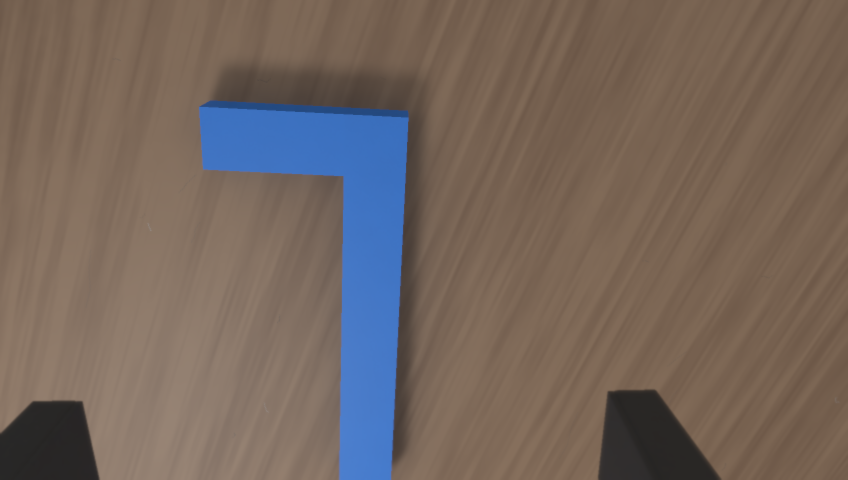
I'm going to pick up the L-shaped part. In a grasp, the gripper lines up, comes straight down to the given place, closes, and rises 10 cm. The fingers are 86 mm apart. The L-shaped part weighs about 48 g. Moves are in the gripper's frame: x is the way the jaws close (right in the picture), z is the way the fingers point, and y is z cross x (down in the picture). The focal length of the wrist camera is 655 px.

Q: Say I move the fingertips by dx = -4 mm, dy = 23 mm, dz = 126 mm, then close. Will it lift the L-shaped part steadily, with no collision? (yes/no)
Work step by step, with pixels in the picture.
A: Open fingertips: [249, 273] and [487, 269]
Their height above the table: 6 mm
Way in: clear.
The fingers overlap it by 7 mm from their tips.
Width at the pads: 20 mm
Once gripped, the pads press on it head-on.
Weight: about 48 g
Center of mass: [350, 276], 8 mm horizontally from the middle of where it's gripped
The pads can hold that.
Answer: yes
